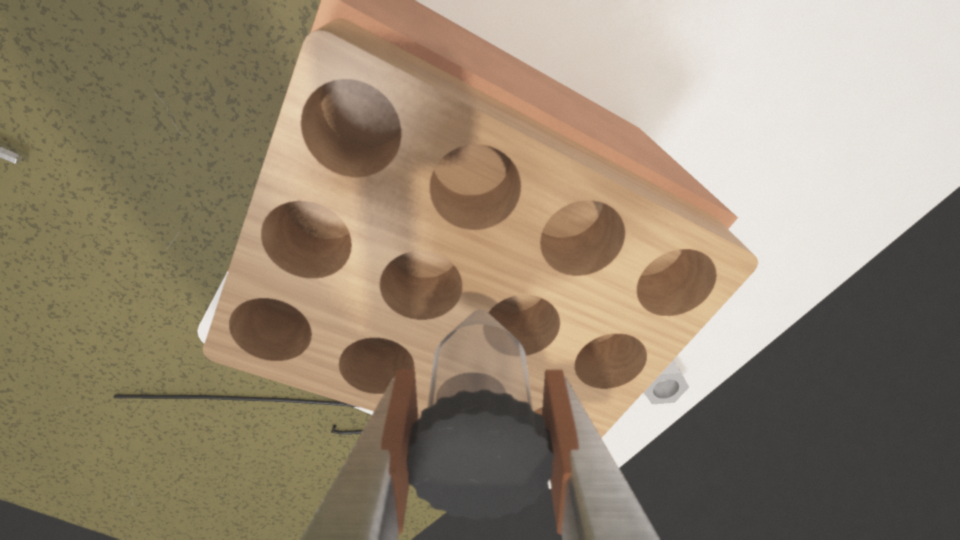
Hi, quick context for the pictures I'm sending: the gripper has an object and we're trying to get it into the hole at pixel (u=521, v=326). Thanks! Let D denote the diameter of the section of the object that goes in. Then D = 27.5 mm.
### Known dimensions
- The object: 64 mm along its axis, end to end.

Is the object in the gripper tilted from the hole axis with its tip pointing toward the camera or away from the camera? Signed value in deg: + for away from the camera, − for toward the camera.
5

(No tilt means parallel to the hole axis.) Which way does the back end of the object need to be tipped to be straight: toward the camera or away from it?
The back end needs to be tipped away from the camera.

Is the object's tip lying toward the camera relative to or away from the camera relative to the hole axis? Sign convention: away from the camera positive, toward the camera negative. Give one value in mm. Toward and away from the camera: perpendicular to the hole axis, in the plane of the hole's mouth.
-13.1

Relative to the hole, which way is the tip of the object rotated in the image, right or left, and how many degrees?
Right, 3 degrees

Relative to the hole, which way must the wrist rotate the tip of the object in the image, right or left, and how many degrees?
Left, 3 degrees

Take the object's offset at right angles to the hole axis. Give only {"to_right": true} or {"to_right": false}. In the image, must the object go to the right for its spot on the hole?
{"to_right": true}

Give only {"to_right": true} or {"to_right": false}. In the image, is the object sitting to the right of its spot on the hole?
{"to_right": false}
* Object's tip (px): [479, 318]
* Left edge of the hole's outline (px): [483, 332]
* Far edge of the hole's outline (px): [525, 355]
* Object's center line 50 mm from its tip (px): [479, 425]
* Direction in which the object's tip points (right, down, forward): [0.00, -0.46, 0.89]
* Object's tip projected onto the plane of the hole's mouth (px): [478, 303]
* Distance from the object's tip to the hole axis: 19.2 mm
